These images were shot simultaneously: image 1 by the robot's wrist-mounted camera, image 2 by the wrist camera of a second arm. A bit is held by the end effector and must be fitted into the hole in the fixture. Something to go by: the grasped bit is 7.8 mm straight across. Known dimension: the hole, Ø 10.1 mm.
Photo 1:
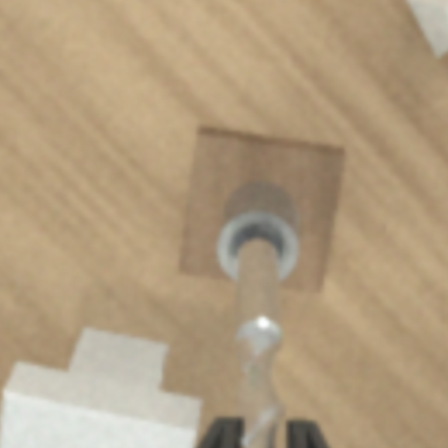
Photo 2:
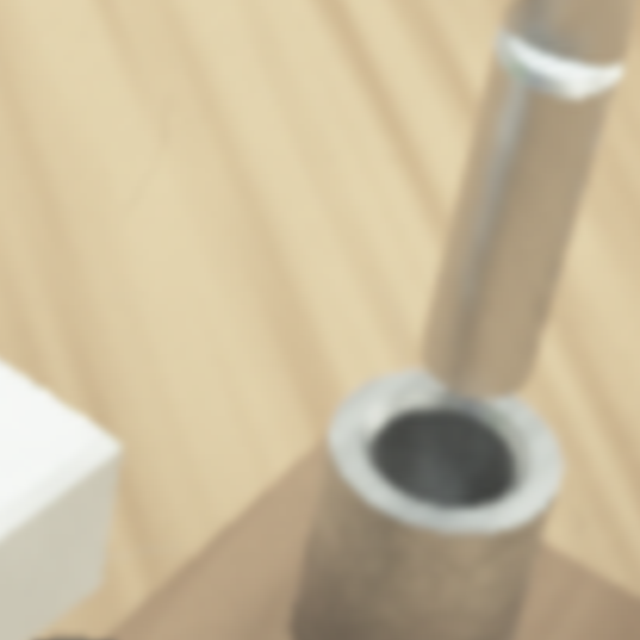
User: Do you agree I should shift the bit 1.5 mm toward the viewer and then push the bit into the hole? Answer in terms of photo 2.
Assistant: No. Tilt the bit's tail end 6° away from the viewer, pivoting on its leading end. Then make that move, and guide it straight in.
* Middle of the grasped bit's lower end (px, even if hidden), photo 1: [257, 256]
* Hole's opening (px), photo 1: [257, 249]
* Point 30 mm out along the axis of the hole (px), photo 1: [253, 314]
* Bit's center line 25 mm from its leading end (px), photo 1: [259, 324]
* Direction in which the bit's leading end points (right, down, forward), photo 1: [-0.06, -0.50, 0.86]
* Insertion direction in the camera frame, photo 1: [-0.02, -0.41, 0.91]
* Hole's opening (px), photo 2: [445, 448]
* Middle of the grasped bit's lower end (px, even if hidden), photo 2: [474, 362]
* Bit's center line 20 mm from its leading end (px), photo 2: [529, 160]
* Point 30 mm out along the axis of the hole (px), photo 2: [529, 113]
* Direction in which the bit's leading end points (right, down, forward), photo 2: [0.01, 0.66, 0.75]
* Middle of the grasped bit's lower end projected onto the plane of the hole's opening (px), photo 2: [456, 436]
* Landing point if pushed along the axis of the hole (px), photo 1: [258, 242]

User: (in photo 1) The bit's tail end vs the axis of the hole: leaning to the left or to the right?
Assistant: Right

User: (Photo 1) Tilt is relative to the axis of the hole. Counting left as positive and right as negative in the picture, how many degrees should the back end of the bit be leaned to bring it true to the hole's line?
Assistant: 3°
